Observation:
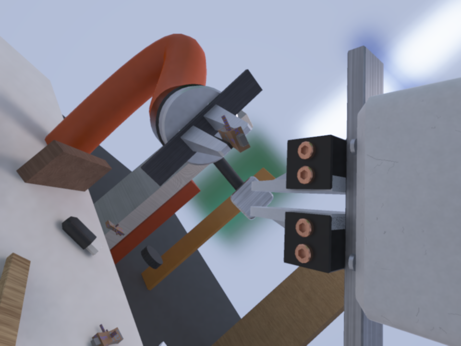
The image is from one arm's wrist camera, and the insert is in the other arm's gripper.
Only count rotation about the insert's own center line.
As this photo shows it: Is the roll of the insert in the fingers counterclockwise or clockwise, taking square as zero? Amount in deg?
15° clockwise

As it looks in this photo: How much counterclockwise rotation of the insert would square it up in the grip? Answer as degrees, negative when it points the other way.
+15
